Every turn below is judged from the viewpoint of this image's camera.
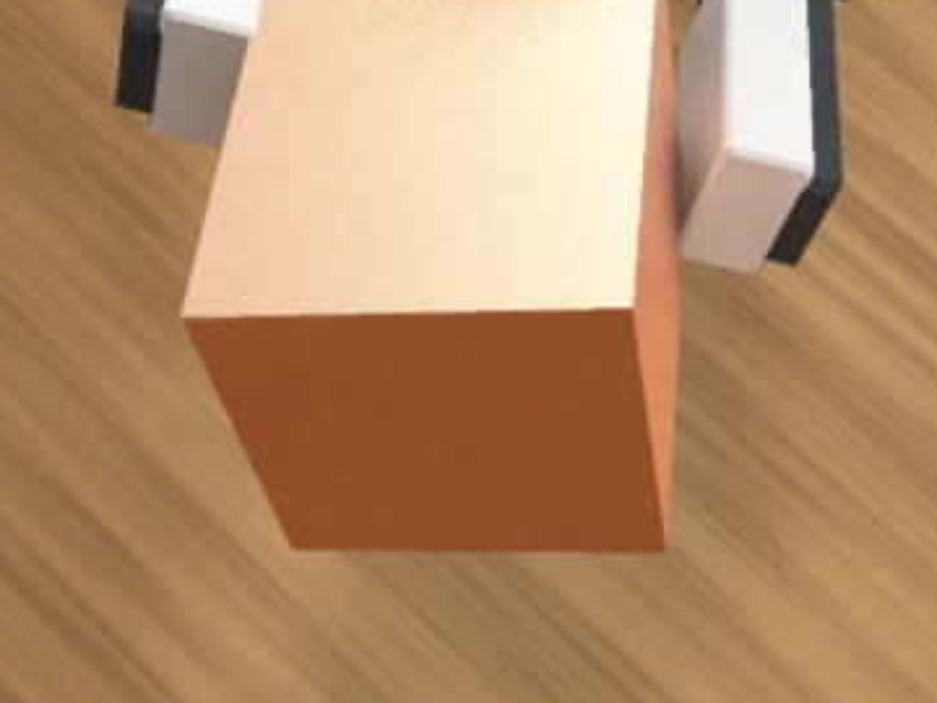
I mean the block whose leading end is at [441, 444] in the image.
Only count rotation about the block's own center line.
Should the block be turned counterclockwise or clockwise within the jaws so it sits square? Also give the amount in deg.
clockwise, 23°
